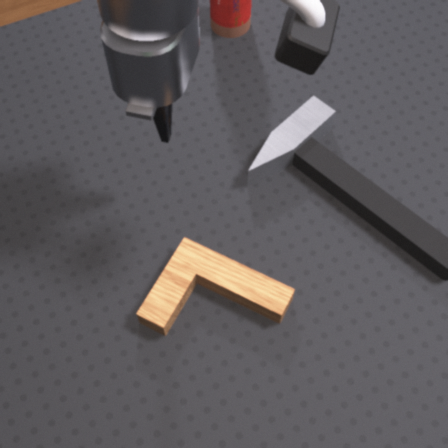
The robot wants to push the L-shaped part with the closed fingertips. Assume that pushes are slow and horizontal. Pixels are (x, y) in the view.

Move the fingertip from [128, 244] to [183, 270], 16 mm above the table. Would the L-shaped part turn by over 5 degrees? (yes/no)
no
